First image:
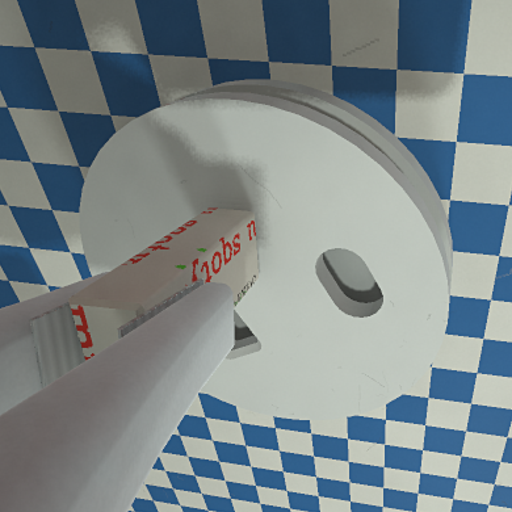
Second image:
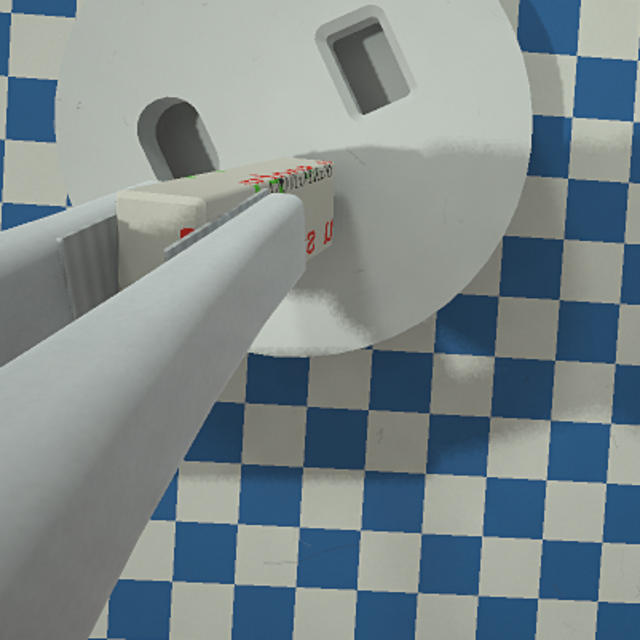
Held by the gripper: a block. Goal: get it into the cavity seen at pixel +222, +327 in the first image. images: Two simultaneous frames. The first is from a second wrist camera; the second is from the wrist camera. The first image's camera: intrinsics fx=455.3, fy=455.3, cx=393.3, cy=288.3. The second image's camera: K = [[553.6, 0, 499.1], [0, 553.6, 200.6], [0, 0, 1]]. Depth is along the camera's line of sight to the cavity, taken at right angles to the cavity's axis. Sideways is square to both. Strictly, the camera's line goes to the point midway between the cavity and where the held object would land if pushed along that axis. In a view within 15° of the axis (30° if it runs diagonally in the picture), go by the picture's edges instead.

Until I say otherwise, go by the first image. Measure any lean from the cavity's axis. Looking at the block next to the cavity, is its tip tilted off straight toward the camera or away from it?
Its tip is tilted off away from the camera.

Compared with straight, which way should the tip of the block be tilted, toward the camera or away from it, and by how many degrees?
Toward the camera, 9°

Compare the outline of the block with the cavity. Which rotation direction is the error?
Clockwise

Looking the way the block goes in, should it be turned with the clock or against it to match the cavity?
Against it

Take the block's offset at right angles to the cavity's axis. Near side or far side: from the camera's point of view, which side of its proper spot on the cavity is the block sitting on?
Near side

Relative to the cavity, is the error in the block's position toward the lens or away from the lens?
Toward the lens
